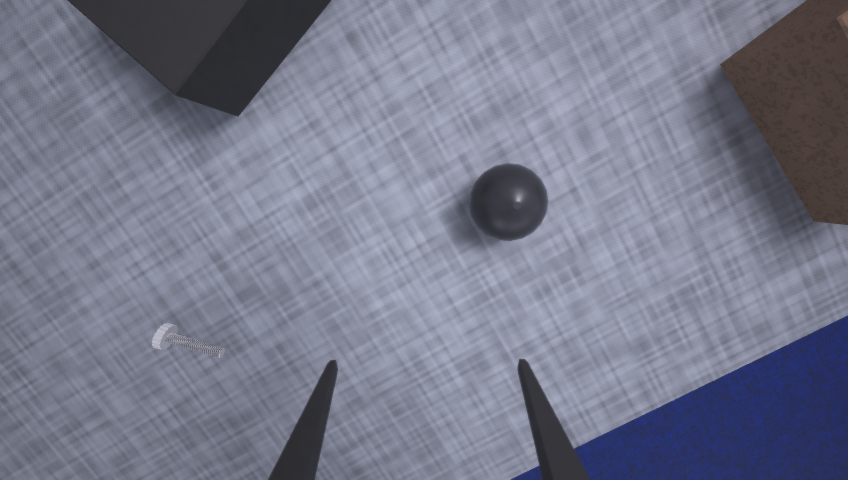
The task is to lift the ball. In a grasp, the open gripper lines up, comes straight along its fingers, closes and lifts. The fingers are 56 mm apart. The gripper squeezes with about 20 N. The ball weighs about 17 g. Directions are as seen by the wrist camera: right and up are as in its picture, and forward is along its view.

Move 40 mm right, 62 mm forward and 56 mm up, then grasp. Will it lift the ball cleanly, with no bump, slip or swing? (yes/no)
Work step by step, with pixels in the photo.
Open fingertips: (451, 202) and (567, 201)
Their height above the table: 24 mm
Way in: clear.
The fingers overlap it by 15 mm from their tips.
Width at the pads: 36 mm
Once gripped, the pads press on it about 10° from head-on.
Weight: about 17 g
Center of mass: (507, 202)
The pads can hold that.
Answer: yes

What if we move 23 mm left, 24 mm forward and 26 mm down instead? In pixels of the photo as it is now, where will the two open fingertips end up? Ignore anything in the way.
(292, 409) and (441, 409)

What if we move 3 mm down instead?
(337, 375) and (518, 374)

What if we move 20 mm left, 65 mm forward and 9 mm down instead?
(328, 336) and (442, 335)

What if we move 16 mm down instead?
(337, 417) and (518, 416)

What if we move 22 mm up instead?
(337, 293) and (518, 291)

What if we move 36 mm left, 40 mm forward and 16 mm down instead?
(273, 368) and (406, 367)
